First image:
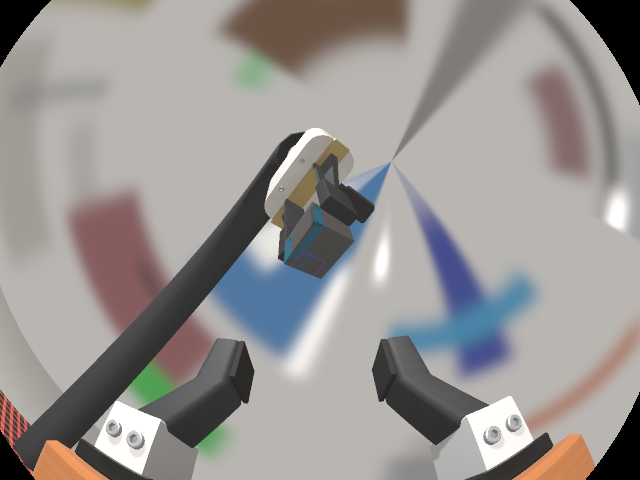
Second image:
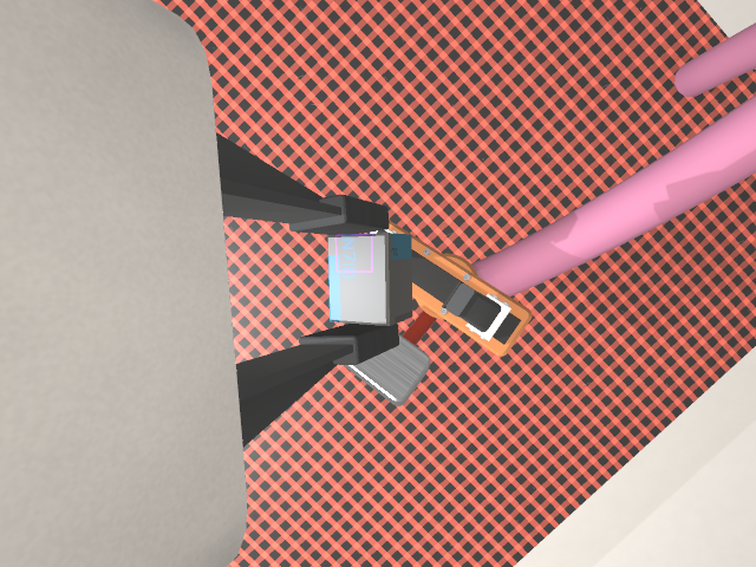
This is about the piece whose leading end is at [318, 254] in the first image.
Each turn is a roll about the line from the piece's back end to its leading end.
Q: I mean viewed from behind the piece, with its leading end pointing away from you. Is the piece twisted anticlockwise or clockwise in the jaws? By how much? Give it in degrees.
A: 5 deg clockwise
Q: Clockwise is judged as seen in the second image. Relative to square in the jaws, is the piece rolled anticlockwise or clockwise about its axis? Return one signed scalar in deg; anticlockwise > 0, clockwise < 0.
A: -5
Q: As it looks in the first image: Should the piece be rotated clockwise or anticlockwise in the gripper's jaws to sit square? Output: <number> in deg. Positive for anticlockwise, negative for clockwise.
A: -5
